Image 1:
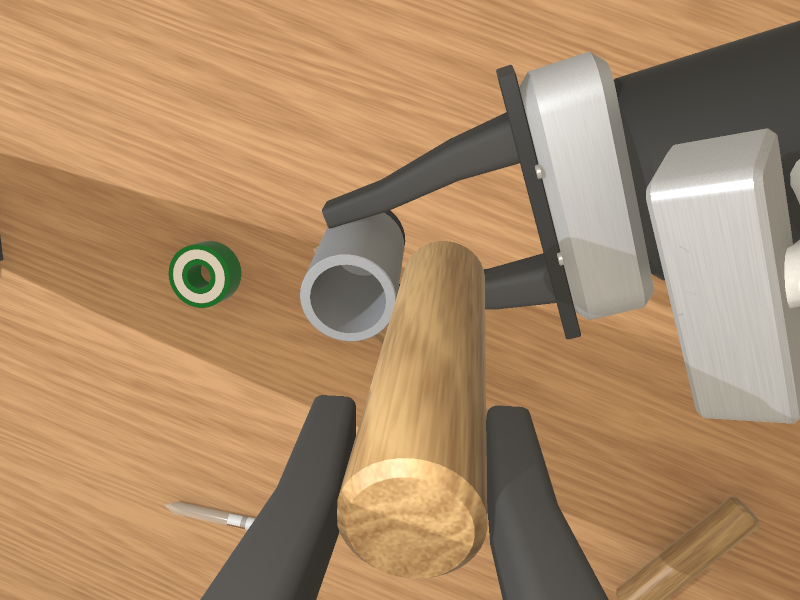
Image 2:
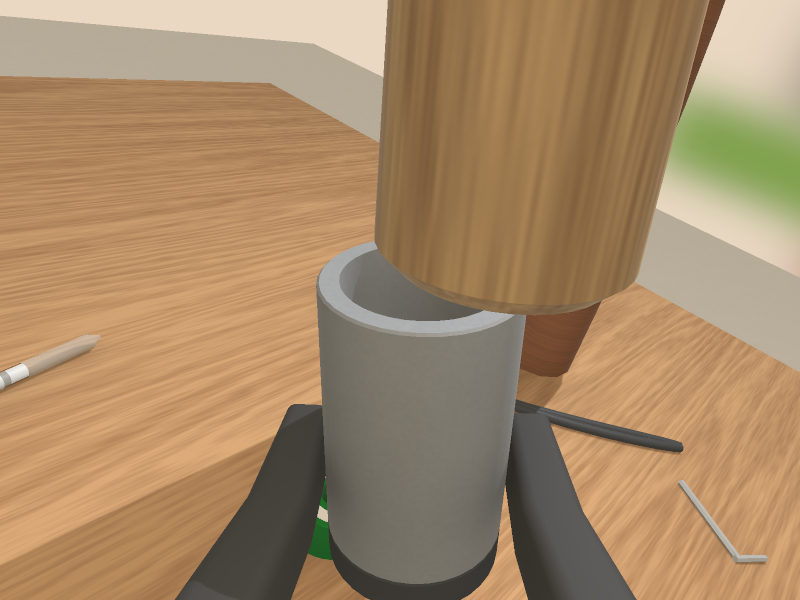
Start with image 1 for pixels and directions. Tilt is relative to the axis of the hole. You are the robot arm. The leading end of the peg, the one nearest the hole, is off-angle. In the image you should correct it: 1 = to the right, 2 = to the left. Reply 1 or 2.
2
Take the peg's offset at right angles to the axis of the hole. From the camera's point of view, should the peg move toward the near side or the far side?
Toward the far side.
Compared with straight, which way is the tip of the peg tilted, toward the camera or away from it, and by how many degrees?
Away from the camera, 2°
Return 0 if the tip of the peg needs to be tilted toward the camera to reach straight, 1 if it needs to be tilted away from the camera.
0
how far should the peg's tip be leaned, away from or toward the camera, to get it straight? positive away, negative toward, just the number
-2°
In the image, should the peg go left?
Yes
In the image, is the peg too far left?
No
